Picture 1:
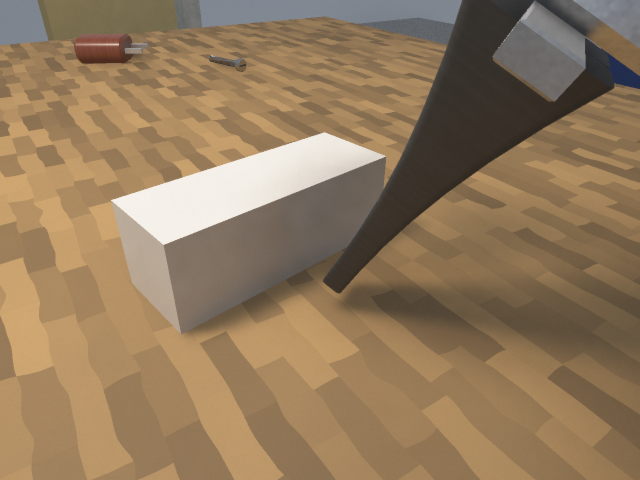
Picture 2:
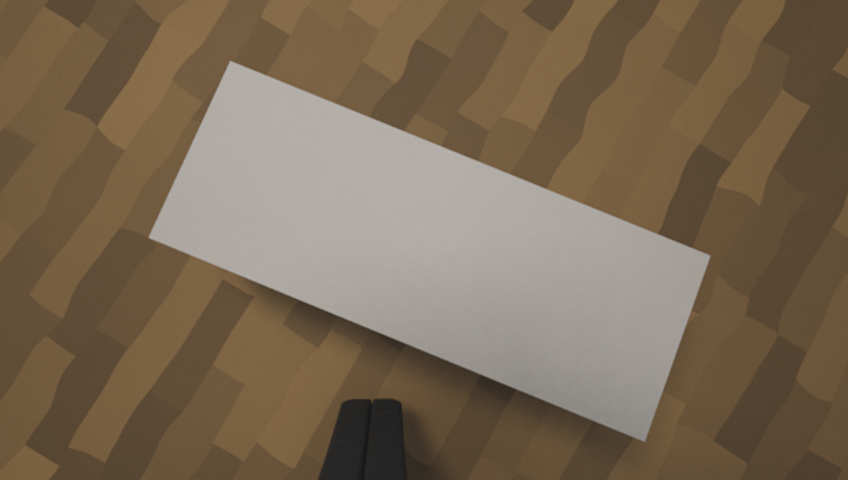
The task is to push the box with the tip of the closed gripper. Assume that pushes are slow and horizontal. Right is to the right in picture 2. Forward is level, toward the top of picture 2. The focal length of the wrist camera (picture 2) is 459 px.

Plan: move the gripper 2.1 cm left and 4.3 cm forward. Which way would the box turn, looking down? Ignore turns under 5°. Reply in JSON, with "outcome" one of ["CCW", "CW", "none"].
{"outcome": "CW"}
